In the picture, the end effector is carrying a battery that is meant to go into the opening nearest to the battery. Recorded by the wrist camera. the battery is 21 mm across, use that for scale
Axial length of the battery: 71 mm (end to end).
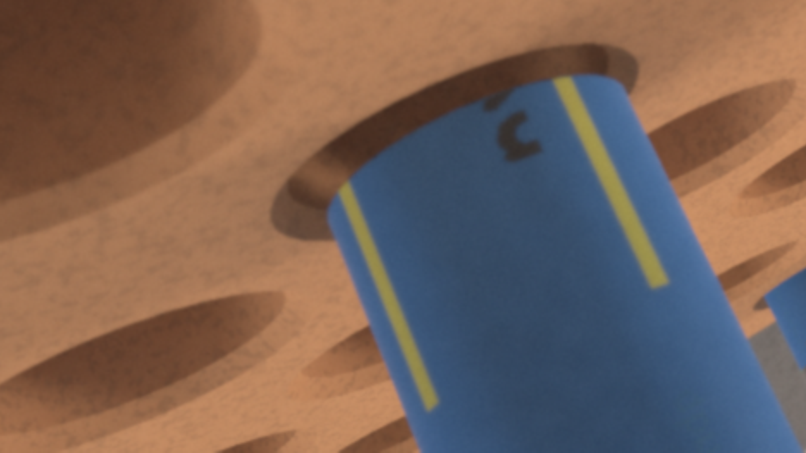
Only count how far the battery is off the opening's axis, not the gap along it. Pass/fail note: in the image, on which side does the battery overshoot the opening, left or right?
Right
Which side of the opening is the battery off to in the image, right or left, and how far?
Right, 1 mm
